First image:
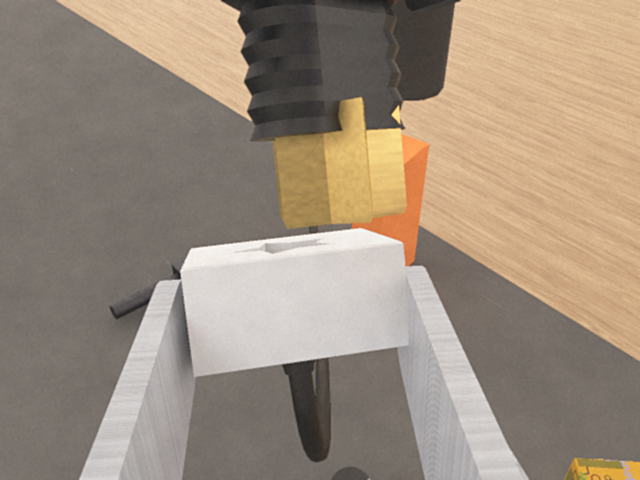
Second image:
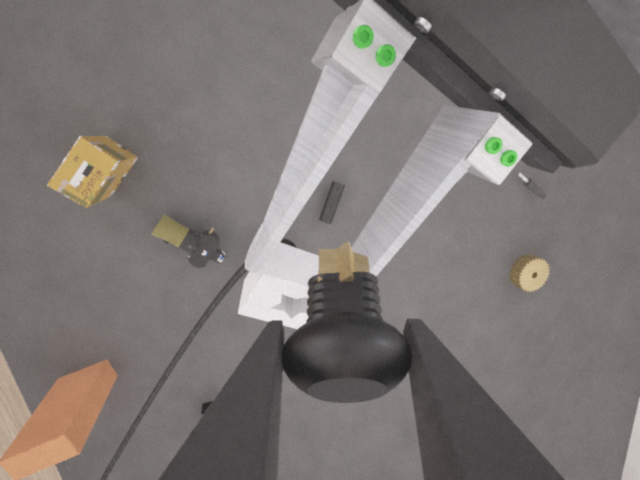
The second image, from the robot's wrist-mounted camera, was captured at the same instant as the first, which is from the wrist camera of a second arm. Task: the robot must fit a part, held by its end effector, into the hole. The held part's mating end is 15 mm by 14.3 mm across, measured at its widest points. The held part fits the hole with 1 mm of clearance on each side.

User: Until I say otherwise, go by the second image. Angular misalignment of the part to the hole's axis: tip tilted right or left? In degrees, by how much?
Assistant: 0°
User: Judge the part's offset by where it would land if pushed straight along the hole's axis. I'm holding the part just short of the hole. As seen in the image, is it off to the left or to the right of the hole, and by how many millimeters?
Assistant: To the right, 16 mm
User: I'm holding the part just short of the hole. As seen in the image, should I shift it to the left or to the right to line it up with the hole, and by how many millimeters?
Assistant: To the left, 16 mm
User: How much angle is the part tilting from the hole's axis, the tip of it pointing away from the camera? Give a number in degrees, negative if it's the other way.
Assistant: +1
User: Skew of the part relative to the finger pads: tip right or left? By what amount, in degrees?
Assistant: Right, 1°
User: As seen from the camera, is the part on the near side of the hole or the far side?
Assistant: near
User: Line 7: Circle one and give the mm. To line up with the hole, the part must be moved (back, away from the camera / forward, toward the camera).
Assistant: Back, away from the camera, 38 mm
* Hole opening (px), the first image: [285, 246]
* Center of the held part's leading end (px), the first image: [339, 220]
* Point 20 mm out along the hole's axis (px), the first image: [272, 132]
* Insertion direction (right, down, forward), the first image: [0.10, 0.99, 0.11]
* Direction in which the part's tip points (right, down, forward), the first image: [0.10, 0.99, 0.11]
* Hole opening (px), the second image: [293, 306]
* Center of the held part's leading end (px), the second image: [341, 257]
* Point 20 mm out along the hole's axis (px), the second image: [290, 355]
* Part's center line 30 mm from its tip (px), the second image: [345, 353]
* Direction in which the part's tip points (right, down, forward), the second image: [0.01, -0.72, 0.69]
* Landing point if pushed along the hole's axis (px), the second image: [340, 240]
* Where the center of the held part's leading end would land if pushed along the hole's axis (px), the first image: [345, 278]
